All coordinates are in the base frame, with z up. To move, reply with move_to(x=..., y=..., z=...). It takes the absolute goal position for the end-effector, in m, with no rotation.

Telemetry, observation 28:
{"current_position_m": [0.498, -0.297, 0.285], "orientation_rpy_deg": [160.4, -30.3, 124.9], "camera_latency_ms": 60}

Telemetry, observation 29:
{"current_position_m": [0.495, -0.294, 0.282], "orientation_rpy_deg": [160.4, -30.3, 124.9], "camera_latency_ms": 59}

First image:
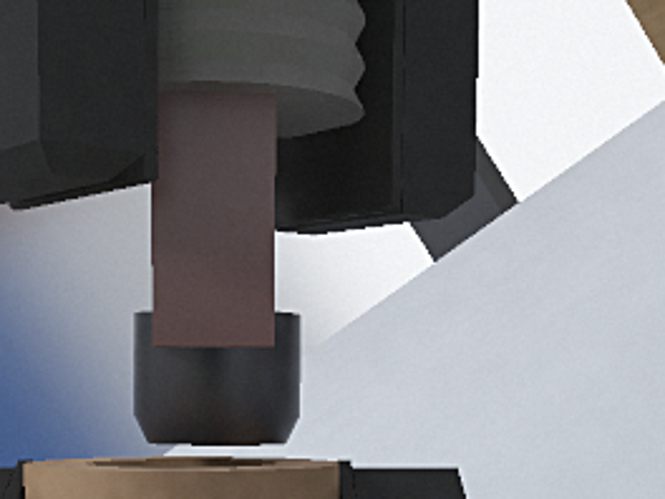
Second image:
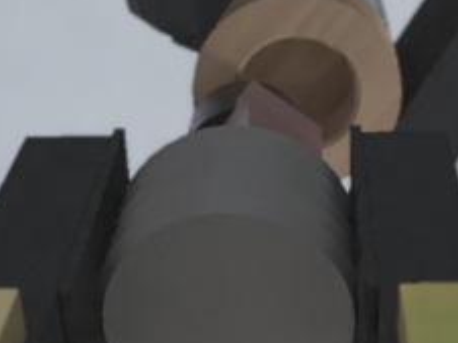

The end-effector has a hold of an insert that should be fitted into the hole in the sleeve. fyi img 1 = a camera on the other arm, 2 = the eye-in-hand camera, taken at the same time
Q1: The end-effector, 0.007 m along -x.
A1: move_to(x=0.488, y=-0.294, z=0.282)
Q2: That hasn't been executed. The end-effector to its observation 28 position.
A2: move_to(x=0.498, y=-0.297, z=0.285)
